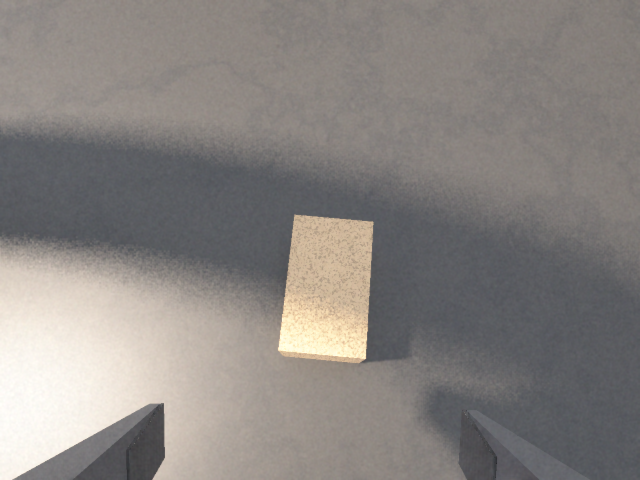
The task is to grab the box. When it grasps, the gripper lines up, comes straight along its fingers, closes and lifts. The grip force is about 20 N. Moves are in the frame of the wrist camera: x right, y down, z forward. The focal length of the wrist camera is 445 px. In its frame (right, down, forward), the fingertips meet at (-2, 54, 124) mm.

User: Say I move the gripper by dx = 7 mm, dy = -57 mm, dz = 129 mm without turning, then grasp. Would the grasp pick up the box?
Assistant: Yes

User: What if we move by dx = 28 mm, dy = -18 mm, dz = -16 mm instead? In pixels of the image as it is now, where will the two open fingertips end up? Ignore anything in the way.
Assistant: (256, 386) and (596, 393)

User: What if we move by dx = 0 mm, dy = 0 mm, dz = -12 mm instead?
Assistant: (148, 450) and (474, 457)

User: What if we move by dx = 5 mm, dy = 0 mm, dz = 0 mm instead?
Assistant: (183, 430) and (478, 436)

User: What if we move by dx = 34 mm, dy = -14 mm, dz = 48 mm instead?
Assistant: (297, 340) and (510, 345)

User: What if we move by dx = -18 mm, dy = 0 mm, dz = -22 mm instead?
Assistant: (50, 472) and (410, 479)
